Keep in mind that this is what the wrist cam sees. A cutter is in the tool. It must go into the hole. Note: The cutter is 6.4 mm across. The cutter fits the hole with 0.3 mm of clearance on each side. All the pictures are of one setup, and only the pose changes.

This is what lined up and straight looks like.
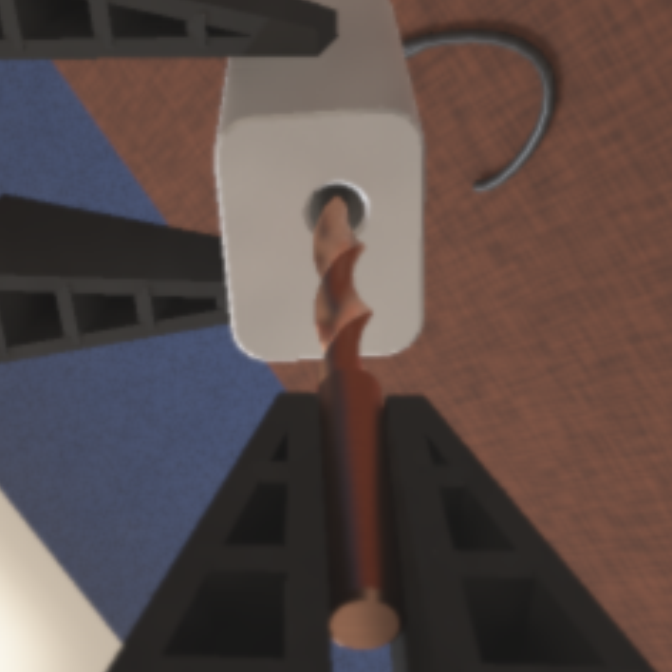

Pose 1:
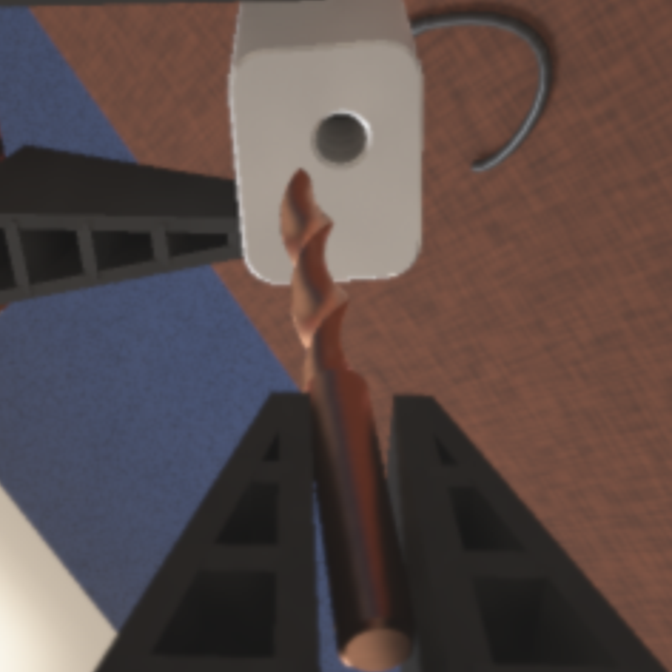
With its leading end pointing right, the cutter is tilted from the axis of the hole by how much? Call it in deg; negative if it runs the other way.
-4
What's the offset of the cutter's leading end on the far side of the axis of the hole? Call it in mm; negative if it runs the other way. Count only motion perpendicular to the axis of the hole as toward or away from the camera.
-1.7
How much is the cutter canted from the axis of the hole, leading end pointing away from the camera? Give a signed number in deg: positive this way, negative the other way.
-6
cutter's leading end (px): [301, 192]
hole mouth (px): [341, 140]
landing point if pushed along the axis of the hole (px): [301, 131]
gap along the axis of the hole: 20.5 mm

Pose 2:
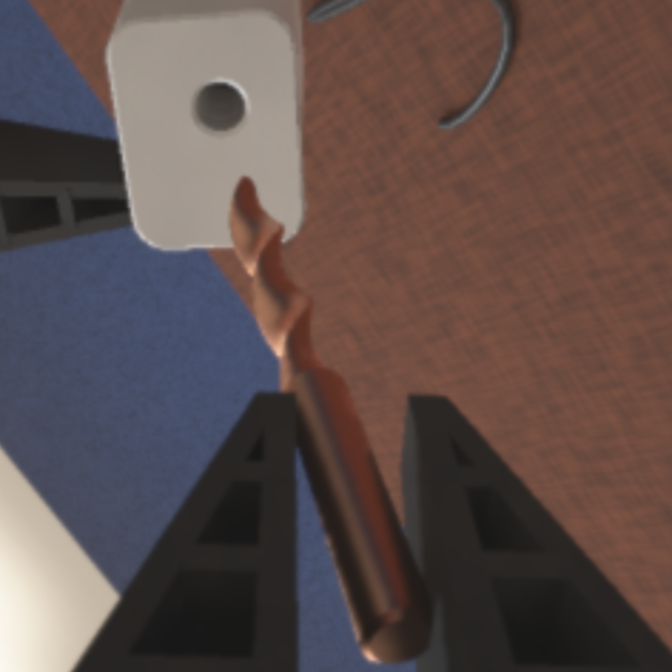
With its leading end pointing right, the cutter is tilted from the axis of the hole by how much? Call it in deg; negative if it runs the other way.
-12
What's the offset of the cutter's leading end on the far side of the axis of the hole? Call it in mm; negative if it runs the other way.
0.5
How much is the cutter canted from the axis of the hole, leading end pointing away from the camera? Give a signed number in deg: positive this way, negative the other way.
-1
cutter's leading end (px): [246, 199]
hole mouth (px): [220, 108]
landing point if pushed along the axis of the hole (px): [252, 116]
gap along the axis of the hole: 26.3 mm

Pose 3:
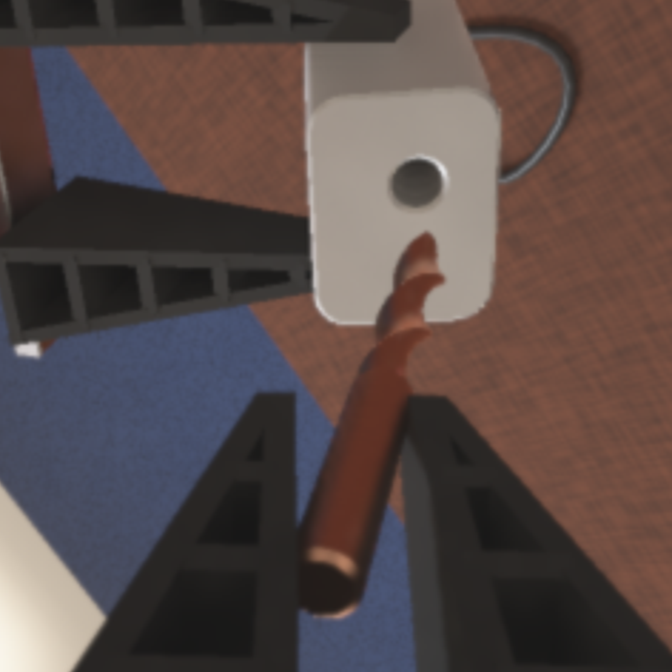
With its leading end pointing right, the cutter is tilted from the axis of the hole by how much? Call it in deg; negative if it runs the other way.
10
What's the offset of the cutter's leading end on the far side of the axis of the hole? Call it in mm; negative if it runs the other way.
2.0
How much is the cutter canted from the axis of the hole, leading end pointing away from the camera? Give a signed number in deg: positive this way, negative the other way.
9
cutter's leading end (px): [426, 255]
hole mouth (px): [417, 185]
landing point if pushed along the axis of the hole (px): [415, 199]
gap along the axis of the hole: 17.2 mm

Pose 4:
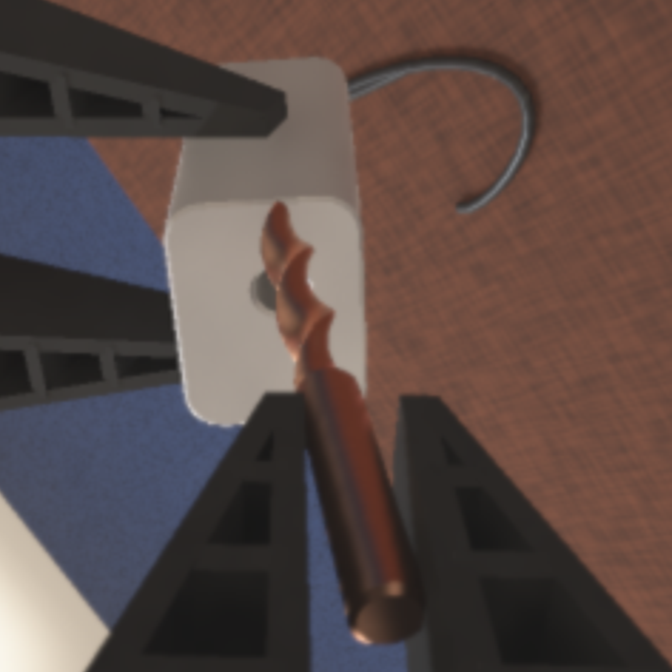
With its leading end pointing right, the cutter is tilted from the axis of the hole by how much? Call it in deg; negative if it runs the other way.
-7
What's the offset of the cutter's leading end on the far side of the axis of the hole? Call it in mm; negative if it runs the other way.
-11.3
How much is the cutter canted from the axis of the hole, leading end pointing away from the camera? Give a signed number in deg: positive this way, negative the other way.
1
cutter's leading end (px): [280, 224]
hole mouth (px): [281, 291]
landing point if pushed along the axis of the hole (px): [280, 211]
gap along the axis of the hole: 4.1 mm

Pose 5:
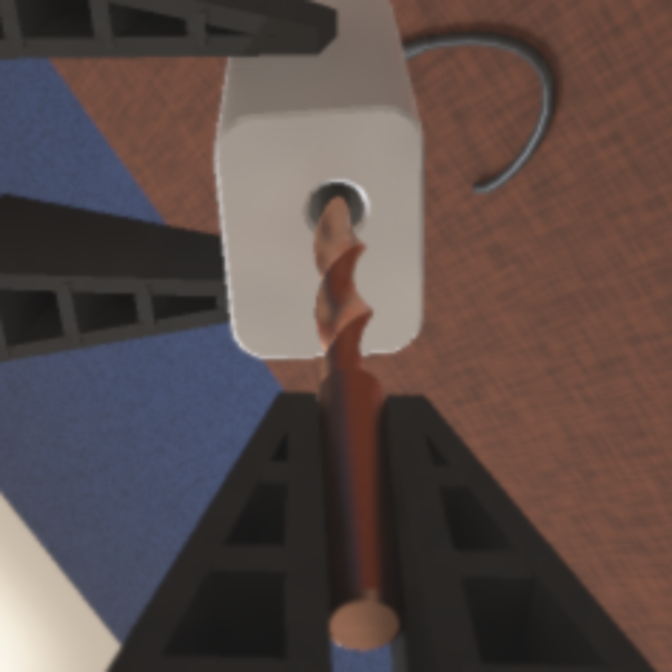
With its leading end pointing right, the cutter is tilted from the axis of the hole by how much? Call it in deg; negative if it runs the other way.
0
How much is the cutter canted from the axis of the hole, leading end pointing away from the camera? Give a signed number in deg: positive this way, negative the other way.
0
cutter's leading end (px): [338, 220]
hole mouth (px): [336, 210]
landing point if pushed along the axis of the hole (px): [337, 210]
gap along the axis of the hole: 2.9 mm
